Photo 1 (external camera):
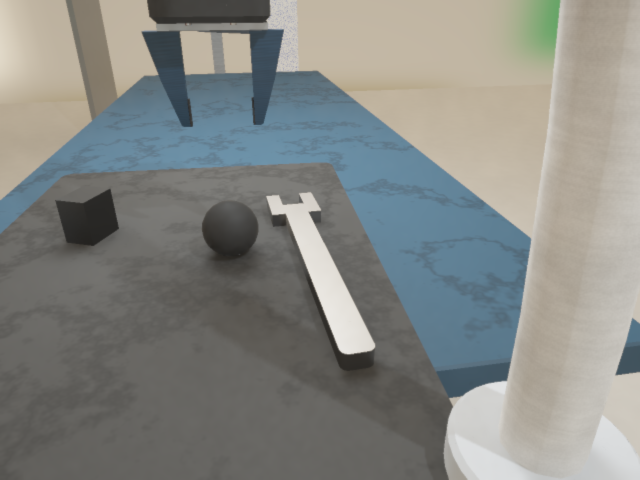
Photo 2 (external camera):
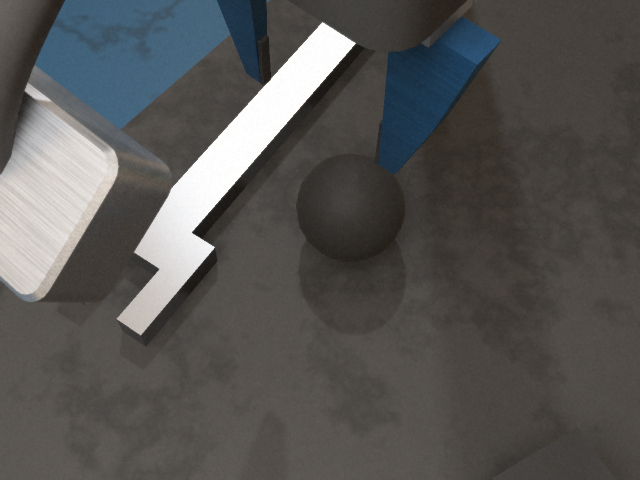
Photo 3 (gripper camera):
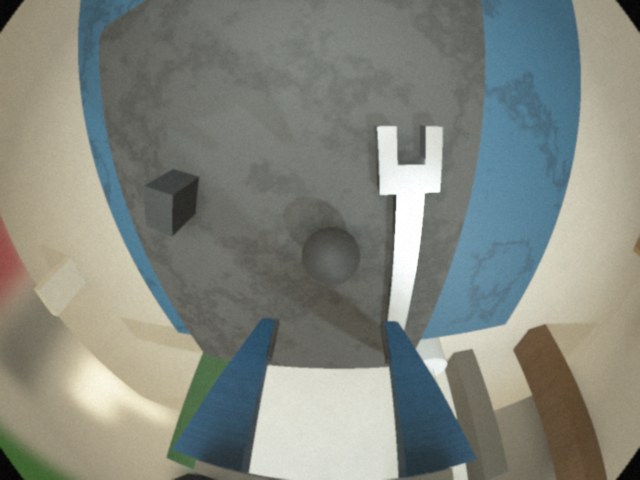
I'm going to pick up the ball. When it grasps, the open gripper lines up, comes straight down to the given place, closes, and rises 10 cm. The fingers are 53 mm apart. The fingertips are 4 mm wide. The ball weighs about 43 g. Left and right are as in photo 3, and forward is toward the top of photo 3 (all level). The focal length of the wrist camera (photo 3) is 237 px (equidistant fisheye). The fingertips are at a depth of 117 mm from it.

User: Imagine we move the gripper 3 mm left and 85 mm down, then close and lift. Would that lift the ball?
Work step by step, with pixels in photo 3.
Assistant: Open fingertips: (294, 235) and (360, 236)
Their height above the table: 31 mm
Way in: clear.
The fingers overlap it by 9 mm from their tips.
They only catch its edge, so the first finger pushes it aside.
Answer: No

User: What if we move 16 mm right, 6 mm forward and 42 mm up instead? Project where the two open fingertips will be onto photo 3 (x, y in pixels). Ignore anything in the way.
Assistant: (299, 393) and (429, 388)

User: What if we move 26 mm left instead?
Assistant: (233, 316) and (330, 322)

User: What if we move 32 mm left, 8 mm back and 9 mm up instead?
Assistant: (223, 336) and (319, 345)

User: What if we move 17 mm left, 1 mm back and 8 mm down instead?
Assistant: (252, 307) and (347, 312)

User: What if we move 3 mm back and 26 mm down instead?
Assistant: (287, 291) and (373, 293)

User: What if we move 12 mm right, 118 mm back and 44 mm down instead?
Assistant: (312, 357) and (365, 358)

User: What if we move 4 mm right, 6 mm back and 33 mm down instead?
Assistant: (294, 286) and (377, 287)
